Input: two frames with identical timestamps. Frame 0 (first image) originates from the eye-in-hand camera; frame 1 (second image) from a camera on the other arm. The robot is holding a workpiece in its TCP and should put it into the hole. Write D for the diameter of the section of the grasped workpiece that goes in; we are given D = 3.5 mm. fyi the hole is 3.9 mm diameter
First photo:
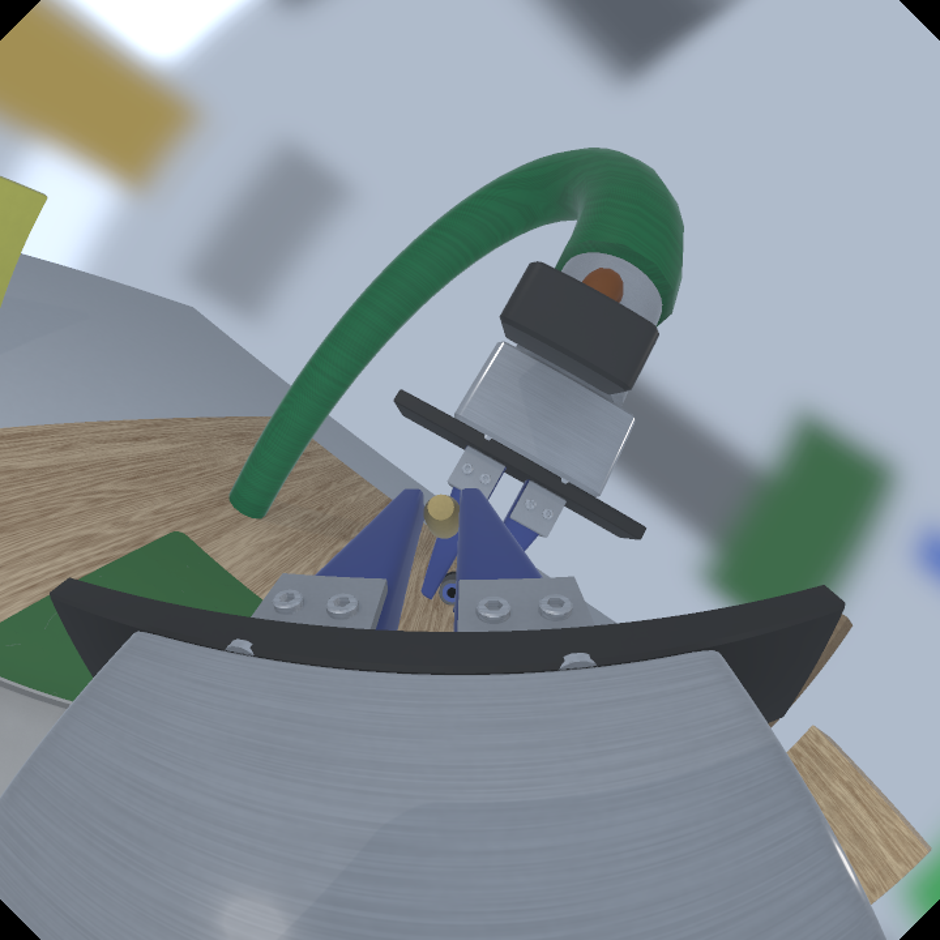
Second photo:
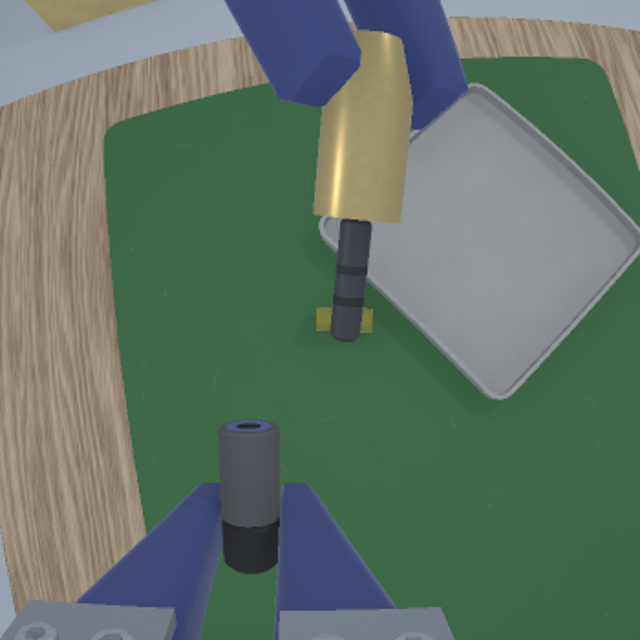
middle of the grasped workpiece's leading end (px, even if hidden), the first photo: (446, 529)
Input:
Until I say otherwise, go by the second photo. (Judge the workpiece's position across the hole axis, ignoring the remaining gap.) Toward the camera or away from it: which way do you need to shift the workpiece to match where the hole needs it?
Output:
Away
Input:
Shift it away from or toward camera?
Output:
Away
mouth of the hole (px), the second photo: (248, 426)
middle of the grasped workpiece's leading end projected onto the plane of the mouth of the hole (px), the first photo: (448, 528)
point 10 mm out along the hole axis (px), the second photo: (247, 362)
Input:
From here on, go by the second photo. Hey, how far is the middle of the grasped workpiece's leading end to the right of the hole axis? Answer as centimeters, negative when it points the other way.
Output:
+1.3
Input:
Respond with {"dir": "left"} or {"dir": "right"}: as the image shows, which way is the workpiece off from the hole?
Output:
{"dir": "right"}
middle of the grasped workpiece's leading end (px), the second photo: (344, 339)
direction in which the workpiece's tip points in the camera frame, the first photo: [-0.02, 0.30, 0.95]
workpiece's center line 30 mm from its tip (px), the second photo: (369, 77)
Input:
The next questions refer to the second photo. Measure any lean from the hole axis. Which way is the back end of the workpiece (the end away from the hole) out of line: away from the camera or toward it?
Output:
Toward it
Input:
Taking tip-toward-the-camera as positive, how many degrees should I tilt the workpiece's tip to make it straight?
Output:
10 degrees
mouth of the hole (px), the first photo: (452, 592)
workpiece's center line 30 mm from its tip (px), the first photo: (441, 511)
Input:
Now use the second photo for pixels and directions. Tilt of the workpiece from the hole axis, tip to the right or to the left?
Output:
left
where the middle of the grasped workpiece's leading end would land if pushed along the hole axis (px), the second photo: (341, 466)
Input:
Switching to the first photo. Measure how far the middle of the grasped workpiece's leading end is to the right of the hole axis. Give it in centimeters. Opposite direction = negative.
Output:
-0.1
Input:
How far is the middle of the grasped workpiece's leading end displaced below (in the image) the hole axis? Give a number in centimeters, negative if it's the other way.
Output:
-2.4
